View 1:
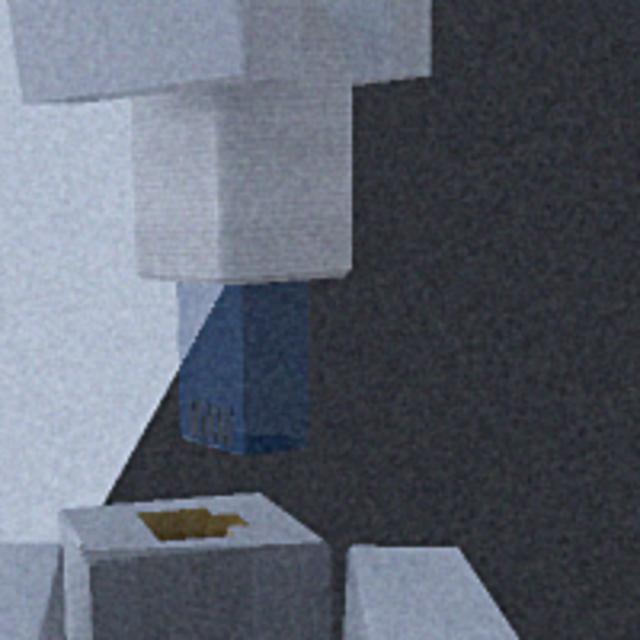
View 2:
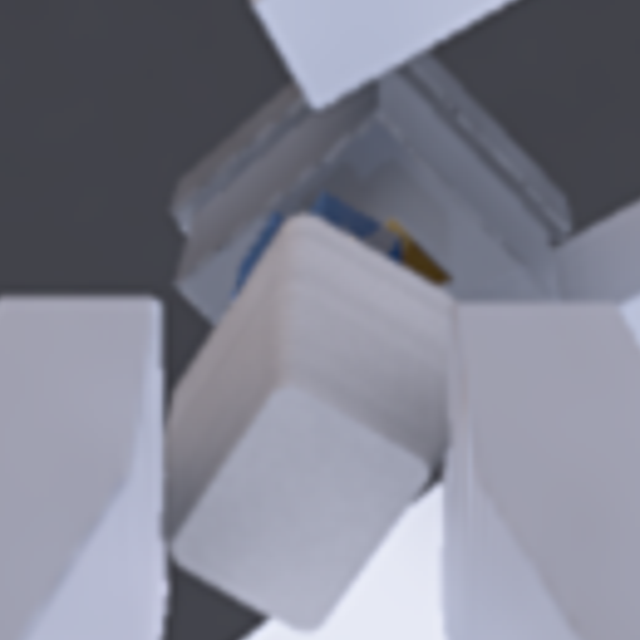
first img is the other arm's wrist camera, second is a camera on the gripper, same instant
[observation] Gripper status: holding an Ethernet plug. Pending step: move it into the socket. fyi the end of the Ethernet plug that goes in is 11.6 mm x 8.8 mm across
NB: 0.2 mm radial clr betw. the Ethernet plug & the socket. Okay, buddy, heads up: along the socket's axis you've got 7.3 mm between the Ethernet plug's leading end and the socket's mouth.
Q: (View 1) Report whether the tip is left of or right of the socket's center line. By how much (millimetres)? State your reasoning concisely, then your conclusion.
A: Tip at (243, 443), socket at (183, 523)
Gap along the axis ≈ 7.3 mm
Pushed straight in, it lands at (245, 521)
Its miss has a component of 61.4 px right
Scale that way ≈ 10.88 px/mm
Offset = 61.4 / 10.88 = 5.6 mm
So: Right, 5.6 mm
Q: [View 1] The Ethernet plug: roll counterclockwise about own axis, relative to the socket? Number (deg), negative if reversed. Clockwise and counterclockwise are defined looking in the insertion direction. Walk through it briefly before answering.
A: Across its tip, its midline runs from (200, 448) to (284, 438)
Matched to the socket, that would run from (195, 446) to (289, 440)
So it's rolled about 16° counterclockwise
So: 16
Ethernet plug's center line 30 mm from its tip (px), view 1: (236, 102)
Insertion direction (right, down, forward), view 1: [0.05, 0.98, 0.20]
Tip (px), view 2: (321, 273)
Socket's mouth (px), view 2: (365, 295)
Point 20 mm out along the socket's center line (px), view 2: (360, 406)
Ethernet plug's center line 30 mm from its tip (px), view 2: (303, 454)
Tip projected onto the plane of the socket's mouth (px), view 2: (324, 238)
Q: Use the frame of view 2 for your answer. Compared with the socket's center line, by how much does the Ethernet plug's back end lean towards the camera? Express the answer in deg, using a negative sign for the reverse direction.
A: 0
